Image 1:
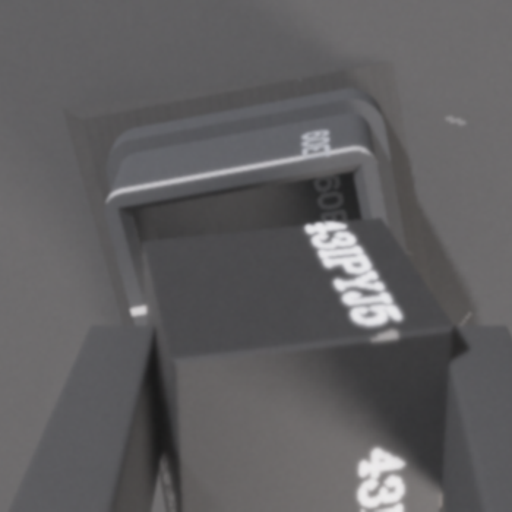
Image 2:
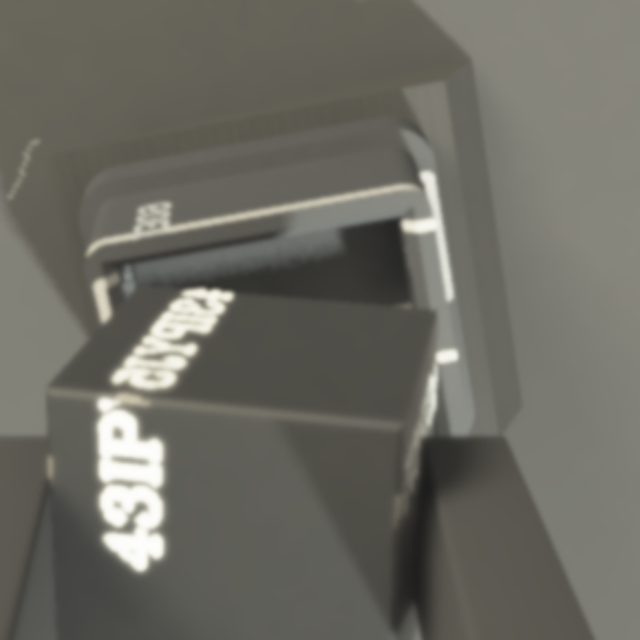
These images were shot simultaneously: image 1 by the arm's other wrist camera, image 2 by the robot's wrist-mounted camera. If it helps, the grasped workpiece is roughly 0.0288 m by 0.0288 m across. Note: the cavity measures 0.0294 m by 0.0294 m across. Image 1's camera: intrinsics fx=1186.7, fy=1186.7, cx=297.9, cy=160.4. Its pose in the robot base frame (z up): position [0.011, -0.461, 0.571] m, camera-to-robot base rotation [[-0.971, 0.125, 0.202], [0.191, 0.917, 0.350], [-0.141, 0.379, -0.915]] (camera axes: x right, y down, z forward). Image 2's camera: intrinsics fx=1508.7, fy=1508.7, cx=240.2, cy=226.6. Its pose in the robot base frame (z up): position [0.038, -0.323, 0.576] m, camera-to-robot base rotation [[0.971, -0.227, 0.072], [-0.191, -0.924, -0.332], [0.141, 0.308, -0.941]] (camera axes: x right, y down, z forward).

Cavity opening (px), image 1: (263, 295)
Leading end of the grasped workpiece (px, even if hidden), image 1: (264, 332)
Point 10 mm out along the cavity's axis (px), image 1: (261, 332)
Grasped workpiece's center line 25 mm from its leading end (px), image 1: (312, 455)
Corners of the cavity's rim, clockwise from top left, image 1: (129, 214), (353, 174), (391, 371), (180, 407)
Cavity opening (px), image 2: (284, 376)
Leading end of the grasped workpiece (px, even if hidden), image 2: (283, 435)
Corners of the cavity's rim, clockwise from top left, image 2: (115, 272), (402, 219), (445, 475), (175, 521)
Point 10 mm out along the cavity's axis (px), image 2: (287, 420)
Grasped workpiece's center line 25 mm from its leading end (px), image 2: (222, 563)
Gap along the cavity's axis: 12 mm
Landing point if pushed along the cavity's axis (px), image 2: (281, 384)
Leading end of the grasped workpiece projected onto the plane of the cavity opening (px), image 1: (266, 289)
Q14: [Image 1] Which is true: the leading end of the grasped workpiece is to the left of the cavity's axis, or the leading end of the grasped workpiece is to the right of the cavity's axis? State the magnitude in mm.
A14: 0 mm
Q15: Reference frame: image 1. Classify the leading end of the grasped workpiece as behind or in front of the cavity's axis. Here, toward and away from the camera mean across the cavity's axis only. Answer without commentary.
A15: In front
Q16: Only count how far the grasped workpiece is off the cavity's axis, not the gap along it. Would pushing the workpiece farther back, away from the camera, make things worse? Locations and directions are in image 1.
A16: No
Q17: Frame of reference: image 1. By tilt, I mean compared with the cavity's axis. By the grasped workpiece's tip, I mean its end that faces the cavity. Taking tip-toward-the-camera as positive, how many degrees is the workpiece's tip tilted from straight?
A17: 2 degrees
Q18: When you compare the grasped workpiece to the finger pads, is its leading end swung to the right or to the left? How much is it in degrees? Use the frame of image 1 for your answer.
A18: Left, 13°
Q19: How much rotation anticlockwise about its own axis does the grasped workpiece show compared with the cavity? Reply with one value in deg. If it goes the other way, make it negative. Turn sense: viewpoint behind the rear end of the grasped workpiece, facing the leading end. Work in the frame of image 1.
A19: -11
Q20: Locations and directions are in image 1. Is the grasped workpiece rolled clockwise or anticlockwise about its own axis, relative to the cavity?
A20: Clockwise
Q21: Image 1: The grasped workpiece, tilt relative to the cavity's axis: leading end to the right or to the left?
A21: Left
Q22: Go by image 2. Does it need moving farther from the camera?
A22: No.
